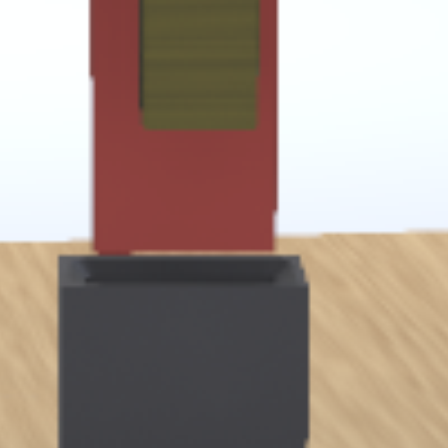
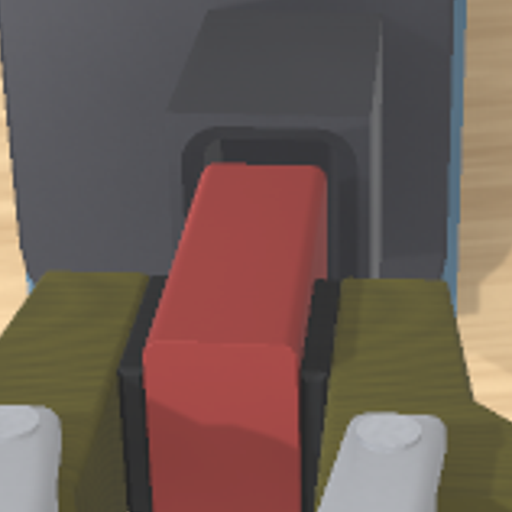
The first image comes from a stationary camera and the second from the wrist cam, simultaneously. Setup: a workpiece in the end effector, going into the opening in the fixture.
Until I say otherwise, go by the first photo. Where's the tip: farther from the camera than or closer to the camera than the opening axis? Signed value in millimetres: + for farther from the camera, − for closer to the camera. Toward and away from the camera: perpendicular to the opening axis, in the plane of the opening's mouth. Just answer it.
0
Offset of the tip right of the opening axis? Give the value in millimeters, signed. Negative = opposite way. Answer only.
0
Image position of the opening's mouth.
(182, 270)
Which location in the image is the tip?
(183, 244)
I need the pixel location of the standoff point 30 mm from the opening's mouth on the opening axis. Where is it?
(182, 36)
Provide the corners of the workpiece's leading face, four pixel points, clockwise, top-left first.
(90, 235), (271, 234), (277, 253), (93, 254)
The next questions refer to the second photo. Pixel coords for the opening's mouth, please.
(271, 260)
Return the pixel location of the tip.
(266, 272)
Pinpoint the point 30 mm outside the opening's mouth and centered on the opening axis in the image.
(239, 410)
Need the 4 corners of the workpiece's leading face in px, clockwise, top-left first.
(201, 163), (326, 166), (327, 375), (211, 373)
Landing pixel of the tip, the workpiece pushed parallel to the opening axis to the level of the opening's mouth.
(269, 258)
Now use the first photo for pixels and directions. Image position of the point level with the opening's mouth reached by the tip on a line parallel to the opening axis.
(183, 270)
